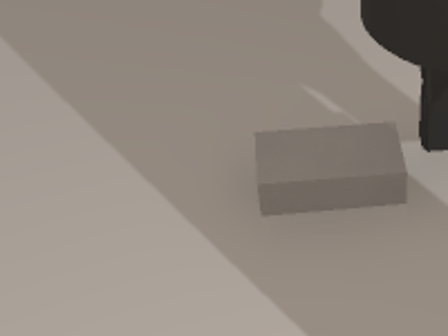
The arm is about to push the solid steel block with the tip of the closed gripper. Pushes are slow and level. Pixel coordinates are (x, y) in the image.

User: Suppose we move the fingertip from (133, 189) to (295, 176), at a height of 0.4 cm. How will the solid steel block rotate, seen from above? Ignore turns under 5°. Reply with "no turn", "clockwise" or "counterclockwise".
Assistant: no turn
